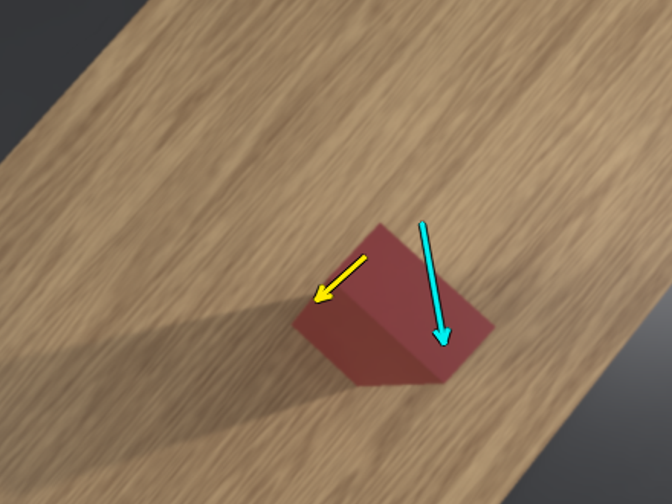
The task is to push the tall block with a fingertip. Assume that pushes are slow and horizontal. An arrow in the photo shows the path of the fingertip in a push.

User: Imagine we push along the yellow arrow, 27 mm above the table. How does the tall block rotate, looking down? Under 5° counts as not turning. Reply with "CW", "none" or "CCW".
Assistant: CCW
